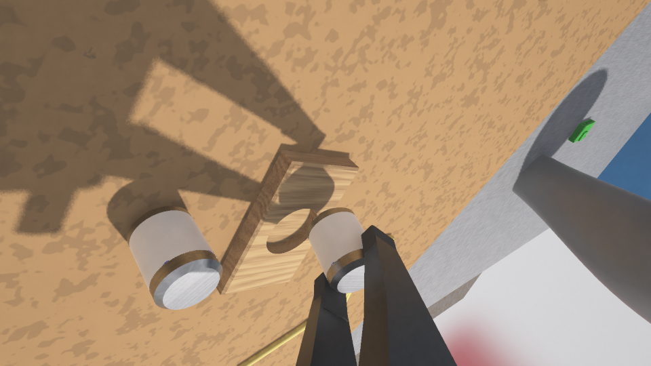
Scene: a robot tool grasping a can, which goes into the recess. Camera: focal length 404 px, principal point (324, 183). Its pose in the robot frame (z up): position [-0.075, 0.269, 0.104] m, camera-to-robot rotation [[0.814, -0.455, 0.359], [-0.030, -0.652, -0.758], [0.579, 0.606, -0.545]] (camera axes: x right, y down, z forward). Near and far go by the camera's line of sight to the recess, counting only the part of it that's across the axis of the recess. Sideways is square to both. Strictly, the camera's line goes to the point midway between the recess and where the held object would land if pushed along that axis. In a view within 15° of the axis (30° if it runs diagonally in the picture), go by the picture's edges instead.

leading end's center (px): (329, 222)
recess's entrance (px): (292, 231)
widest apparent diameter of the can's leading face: 43 px
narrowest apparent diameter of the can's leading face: 24 px
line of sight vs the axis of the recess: 59°
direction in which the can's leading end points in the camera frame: [-0.38, -0.67, 0.63]
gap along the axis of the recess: 10.7 mm
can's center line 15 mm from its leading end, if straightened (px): (350, 246)
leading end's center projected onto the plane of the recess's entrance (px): (315, 206)
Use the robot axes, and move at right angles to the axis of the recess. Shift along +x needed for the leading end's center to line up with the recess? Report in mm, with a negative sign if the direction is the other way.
-13.0
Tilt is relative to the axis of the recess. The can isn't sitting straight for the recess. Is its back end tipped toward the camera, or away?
Toward
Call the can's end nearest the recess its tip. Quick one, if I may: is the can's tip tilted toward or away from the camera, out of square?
Away
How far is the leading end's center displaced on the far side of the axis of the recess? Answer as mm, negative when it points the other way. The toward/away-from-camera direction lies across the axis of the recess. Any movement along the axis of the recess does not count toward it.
-3.9
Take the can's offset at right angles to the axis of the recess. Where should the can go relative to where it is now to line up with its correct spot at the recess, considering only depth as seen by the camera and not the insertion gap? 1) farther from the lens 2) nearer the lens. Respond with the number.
1
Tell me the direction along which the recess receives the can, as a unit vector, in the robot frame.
[0.00, 0.00, -1.00]
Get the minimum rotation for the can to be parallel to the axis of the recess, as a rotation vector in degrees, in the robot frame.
[2, 13, 0]
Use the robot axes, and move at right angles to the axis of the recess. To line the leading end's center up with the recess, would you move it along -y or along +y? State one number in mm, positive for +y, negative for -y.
-8.5
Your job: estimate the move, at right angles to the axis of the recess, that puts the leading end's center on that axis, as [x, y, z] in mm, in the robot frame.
[-13.0, -8.5, 0.0]
